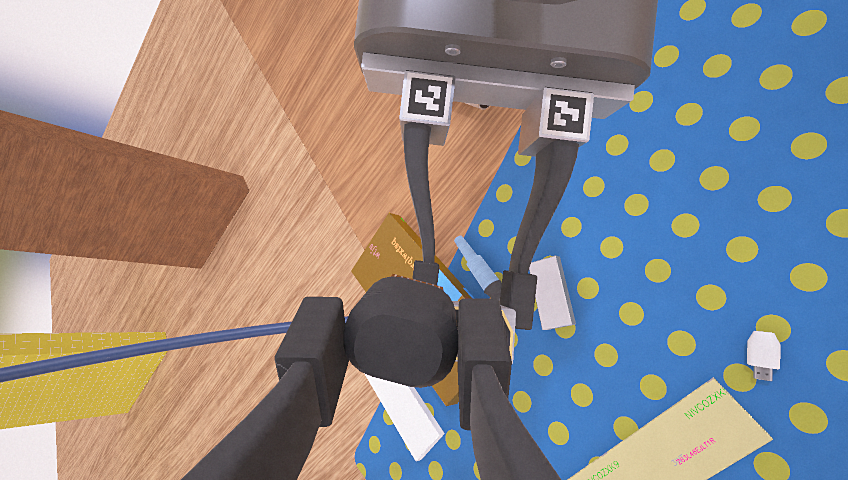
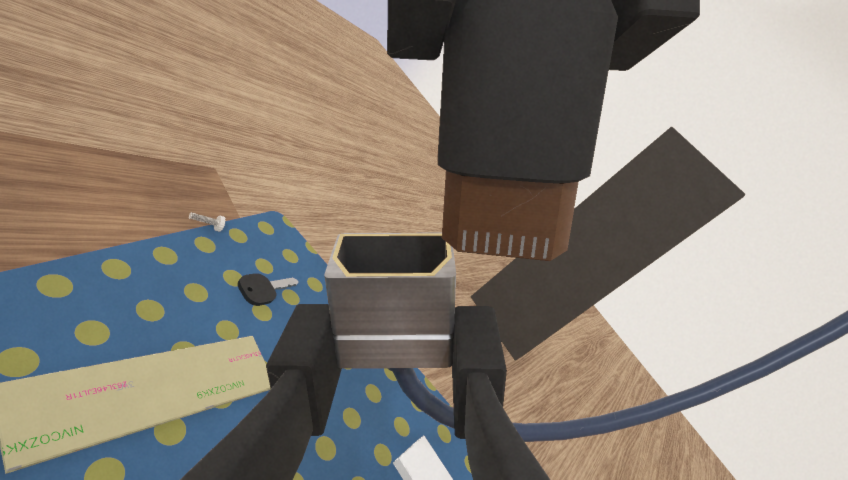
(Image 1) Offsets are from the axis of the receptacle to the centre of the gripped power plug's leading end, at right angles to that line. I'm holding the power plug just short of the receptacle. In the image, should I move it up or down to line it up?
down
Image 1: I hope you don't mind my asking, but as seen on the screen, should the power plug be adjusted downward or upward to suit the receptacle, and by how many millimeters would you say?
Downward, 10 mm
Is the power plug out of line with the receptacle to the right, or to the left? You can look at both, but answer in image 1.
left
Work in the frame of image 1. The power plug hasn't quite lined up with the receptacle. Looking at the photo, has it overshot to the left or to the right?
It has overshot to the left.
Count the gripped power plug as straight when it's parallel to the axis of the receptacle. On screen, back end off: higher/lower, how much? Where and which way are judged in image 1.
Lower, 10°
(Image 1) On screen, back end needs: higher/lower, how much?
Higher, 10°
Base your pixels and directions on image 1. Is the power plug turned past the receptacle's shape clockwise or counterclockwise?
clockwise
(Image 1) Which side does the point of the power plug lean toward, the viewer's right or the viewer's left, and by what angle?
The viewer's right, 4°
